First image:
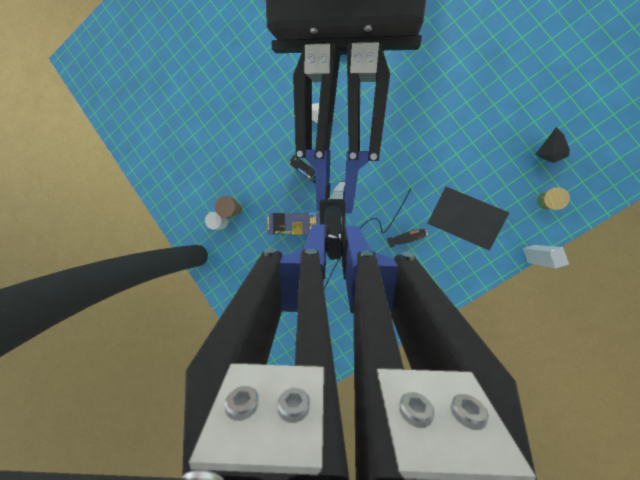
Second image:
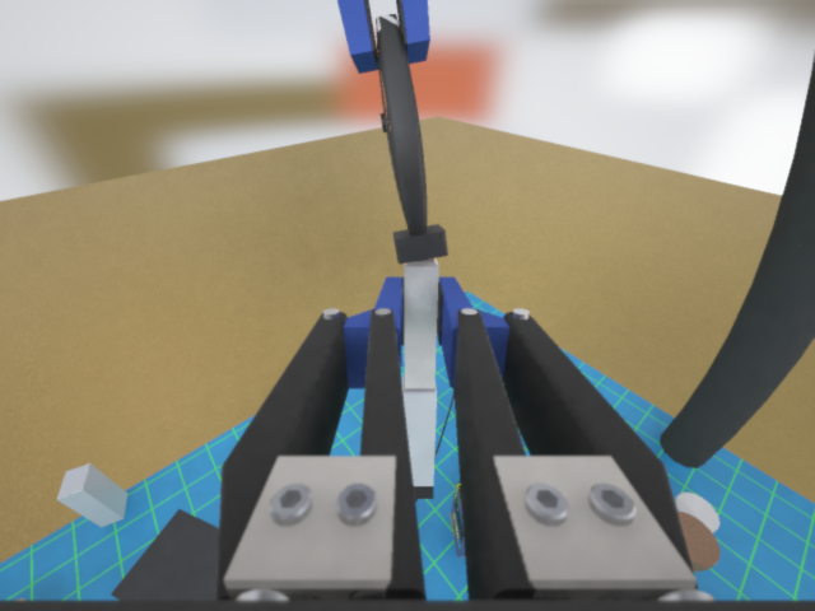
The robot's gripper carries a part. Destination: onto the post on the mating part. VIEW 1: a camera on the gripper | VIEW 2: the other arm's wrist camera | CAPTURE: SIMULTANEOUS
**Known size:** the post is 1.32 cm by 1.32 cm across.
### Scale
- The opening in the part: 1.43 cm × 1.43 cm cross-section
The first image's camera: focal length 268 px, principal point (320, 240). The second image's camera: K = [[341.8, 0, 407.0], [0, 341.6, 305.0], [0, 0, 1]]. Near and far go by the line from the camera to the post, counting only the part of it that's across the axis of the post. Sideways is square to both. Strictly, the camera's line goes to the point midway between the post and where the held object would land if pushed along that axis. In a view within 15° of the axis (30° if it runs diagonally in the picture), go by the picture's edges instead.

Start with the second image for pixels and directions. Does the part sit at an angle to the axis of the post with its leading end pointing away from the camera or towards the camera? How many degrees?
0°

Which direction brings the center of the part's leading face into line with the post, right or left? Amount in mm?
0.0 mm

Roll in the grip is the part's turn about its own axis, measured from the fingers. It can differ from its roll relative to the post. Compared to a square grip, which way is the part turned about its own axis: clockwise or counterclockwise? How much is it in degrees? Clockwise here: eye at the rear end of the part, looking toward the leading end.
3° counterclockwise

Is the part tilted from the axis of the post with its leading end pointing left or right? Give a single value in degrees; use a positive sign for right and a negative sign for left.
9

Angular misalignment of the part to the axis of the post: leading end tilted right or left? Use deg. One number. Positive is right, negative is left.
9

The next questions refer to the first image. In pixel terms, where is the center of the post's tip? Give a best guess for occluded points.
(332, 213)

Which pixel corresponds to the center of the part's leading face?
(332, 211)

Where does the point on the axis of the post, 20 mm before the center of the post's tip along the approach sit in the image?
(328, 220)

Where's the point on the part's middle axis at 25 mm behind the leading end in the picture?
(332, 220)

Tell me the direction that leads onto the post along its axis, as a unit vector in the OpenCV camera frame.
[0.19, -0.34, 0.92]

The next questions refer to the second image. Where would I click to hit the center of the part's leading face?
(421, 254)

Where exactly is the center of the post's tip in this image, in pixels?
(421, 258)

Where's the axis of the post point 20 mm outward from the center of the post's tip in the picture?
(421, 206)

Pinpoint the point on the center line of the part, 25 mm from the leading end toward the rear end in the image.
(411, 188)

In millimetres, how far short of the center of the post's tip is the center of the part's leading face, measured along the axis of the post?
2.0 mm

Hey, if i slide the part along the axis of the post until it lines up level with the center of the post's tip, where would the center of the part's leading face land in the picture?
(421, 259)

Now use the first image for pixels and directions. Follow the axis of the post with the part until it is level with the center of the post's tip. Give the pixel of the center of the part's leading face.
(332, 210)

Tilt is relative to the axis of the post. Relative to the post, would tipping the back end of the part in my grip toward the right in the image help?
No
